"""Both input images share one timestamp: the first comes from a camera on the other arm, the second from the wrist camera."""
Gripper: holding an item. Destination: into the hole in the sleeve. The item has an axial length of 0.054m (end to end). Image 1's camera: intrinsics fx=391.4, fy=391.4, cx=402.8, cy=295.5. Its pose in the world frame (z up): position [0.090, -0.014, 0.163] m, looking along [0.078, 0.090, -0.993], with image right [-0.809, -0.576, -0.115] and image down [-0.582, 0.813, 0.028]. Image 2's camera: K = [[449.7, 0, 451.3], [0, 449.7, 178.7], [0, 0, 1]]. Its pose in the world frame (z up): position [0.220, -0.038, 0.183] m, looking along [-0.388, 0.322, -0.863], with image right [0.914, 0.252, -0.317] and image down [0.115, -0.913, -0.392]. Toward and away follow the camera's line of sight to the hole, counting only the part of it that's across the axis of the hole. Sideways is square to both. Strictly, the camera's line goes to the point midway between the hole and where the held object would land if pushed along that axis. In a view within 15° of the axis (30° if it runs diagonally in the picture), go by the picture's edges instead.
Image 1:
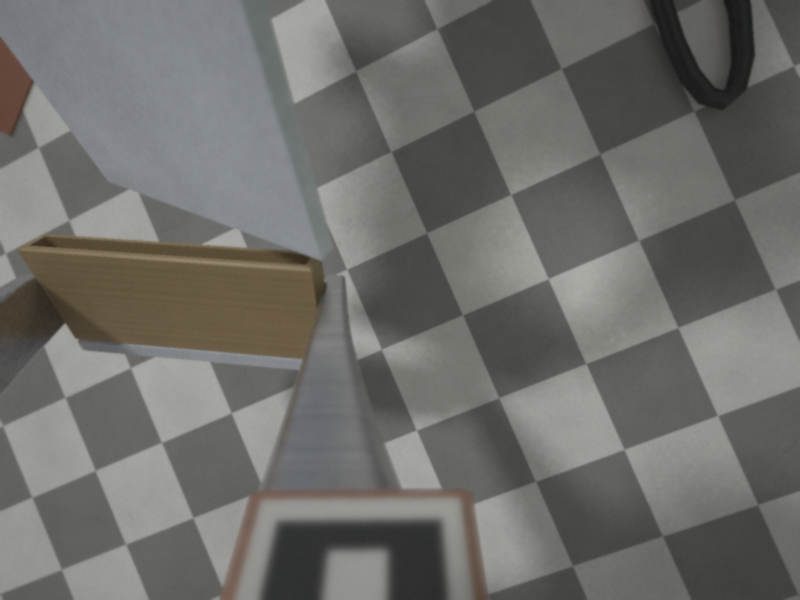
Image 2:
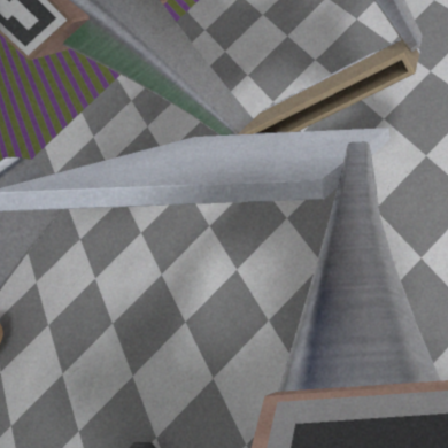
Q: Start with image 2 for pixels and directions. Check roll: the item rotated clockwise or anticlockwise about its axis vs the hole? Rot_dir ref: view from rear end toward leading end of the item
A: clockwise
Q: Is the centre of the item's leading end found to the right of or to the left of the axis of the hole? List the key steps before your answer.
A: Leading end at (291, 137), hole at (320, 108)
Gap along the axis ≈ 7.2 mm
Pushed straight in, it lands at (299, 127)
Its miss has a component of 23.8 px to the left
Scale that way ≈ 3.61 px/mm
Offset = 23.8 / 3.61 = 6.6 mm
Answer: left
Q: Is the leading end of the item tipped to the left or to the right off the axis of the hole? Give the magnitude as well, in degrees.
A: 3° right
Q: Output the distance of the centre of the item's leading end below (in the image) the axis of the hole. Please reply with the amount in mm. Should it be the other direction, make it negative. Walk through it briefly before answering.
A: Leading end at (291, 137), hole at (320, 108)
Gap along the axis ≈ 7.2 mm
Pushed straight in, it lands at (299, 127)
Its miss has a component of 19.7 px toward the bottom of the picture
Scale that way ≈ 3.44 px/mm
Offset = 19.7 / 3.44 = 5.7 mm
Answer: 5.7
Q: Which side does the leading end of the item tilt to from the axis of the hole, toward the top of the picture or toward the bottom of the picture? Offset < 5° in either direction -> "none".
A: down
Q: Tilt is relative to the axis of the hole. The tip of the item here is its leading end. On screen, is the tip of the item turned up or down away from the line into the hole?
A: down
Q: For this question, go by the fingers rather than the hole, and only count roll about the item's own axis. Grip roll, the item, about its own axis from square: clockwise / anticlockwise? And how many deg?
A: 1° anticlockwise
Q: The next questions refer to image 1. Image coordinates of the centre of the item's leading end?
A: (208, 211)
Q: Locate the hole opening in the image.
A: (169, 250)
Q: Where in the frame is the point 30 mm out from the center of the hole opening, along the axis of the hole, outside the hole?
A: (97, 64)
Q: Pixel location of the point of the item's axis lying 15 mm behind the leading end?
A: (163, 131)
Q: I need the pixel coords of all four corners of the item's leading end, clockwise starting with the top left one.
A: (109, 182), (122, 174), (333, 249), (322, 261)
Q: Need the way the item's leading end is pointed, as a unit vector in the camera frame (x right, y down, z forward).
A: [0.06, 0.64, 0.77]
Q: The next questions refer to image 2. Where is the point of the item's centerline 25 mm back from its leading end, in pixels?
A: (245, 156)
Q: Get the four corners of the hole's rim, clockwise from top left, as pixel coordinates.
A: (237, 142), (401, 59), (408, 71), (245, 152)
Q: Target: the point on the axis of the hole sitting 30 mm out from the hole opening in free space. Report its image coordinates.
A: (286, 155)
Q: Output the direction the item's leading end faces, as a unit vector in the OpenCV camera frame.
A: [0.05, -0.25, 0.97]
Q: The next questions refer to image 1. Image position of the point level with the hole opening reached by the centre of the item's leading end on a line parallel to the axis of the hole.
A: (218, 247)
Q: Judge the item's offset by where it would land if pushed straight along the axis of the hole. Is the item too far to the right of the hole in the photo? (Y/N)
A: Y
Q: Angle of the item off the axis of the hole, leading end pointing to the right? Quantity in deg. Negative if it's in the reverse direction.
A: 11
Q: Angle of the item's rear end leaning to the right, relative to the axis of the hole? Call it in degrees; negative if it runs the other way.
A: -11
